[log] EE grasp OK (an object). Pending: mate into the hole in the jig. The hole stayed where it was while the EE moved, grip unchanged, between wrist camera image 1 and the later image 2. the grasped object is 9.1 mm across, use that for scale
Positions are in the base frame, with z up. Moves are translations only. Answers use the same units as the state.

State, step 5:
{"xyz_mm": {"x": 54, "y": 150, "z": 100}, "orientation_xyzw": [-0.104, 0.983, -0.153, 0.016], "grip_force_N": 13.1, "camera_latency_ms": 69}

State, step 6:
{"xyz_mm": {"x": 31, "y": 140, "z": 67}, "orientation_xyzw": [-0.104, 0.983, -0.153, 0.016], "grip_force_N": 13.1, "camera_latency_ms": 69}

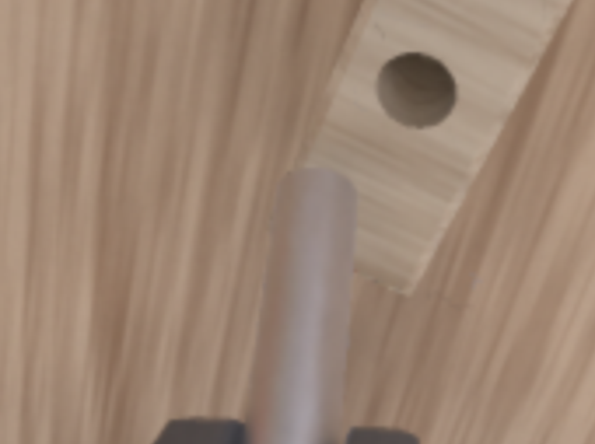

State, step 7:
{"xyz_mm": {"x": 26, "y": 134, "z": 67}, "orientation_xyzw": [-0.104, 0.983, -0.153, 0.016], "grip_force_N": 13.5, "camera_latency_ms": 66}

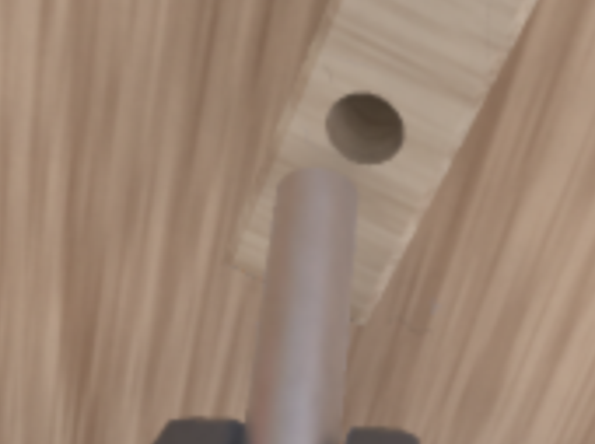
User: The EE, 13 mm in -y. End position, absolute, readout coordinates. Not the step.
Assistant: {"x": 26, "y": 121, "z": 67}
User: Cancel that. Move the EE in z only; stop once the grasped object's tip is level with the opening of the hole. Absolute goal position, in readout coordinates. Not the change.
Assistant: {"x": 26, "y": 134, "z": 51}
